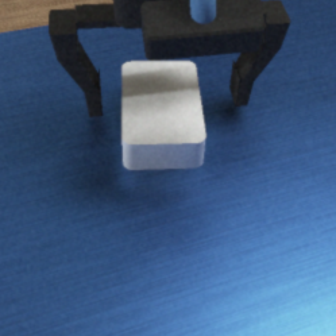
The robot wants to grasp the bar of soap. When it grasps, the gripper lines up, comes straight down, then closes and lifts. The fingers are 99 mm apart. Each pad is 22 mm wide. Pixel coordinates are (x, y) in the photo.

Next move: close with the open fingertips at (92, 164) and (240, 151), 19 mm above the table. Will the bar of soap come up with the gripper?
No.
